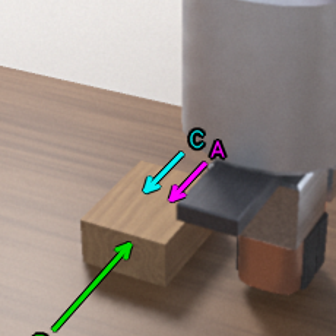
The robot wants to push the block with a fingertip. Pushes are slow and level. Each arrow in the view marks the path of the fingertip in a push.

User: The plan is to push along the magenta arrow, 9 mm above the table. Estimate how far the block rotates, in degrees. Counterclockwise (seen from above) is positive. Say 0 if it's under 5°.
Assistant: 0
